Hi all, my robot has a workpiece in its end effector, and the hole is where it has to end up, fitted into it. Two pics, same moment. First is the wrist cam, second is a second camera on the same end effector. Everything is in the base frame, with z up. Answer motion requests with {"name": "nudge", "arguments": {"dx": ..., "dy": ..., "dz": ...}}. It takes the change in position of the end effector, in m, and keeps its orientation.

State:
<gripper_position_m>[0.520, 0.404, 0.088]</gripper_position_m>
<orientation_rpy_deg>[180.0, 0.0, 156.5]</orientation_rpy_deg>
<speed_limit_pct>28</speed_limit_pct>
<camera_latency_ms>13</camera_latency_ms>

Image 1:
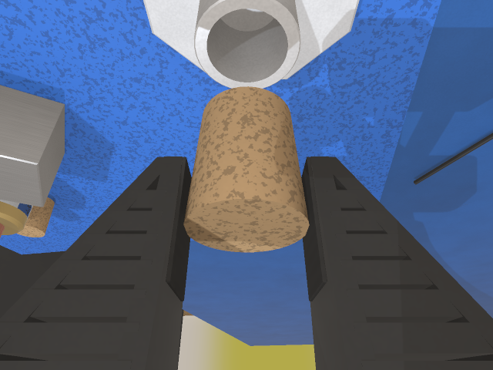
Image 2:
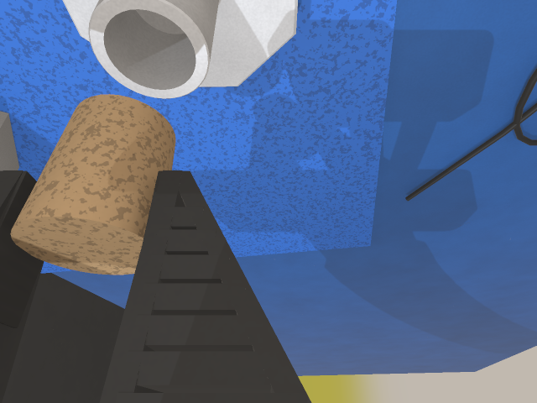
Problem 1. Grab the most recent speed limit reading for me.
28%
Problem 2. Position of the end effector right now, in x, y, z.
[0.520, 0.404, 0.088]
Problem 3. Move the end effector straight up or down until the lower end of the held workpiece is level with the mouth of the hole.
{"name": "nudge", "arguments": {"dx": 0.000, "dy": 0.000, "dz": -0.026}}
